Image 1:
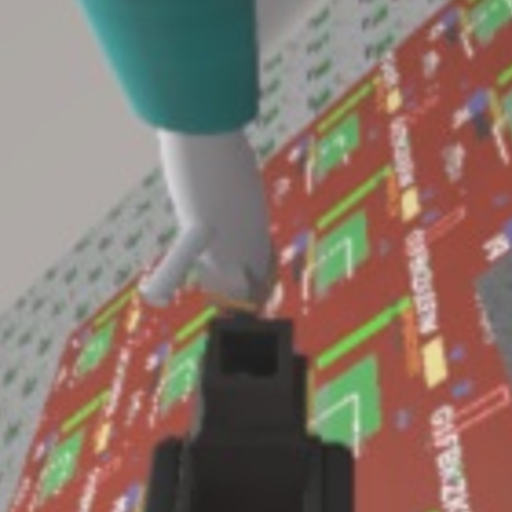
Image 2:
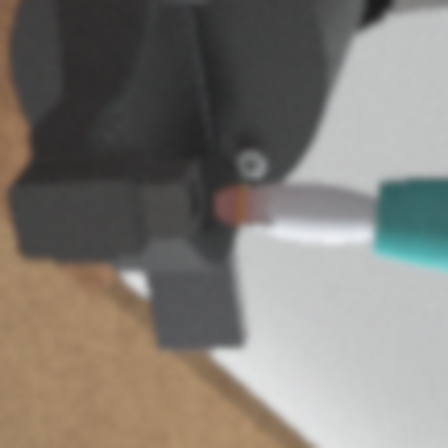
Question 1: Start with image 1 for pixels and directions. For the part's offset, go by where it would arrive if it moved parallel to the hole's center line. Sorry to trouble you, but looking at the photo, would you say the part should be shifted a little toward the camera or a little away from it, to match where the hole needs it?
toward

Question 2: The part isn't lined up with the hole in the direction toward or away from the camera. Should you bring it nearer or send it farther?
Nearer

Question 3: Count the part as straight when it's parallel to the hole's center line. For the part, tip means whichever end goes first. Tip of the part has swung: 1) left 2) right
2

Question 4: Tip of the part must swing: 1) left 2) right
1

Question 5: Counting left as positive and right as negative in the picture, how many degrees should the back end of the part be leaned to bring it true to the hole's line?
-8°

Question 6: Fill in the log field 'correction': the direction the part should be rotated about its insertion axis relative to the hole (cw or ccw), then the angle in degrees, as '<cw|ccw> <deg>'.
ccw 23

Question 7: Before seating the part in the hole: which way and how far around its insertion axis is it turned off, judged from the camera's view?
clockwise 23°

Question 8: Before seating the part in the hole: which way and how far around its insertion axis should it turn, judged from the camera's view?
counterclockwise 23°
